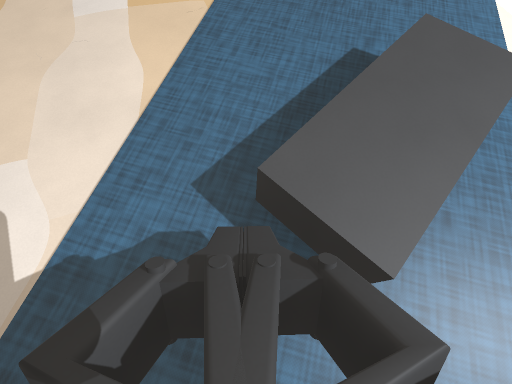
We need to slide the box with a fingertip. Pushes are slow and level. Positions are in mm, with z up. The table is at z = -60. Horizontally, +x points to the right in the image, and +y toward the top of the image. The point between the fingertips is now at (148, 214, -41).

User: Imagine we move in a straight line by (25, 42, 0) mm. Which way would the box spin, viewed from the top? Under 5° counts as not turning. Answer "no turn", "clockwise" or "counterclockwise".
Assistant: clockwise

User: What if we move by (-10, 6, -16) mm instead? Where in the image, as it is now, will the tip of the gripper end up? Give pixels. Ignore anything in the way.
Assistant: (219, 244)

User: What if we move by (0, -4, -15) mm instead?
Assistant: (244, 268)

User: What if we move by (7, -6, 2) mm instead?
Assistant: (265, 268)

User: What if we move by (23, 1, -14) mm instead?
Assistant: (303, 255)

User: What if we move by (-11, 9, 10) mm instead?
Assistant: (209, 216)

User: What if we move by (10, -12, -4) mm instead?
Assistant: (271, 288)
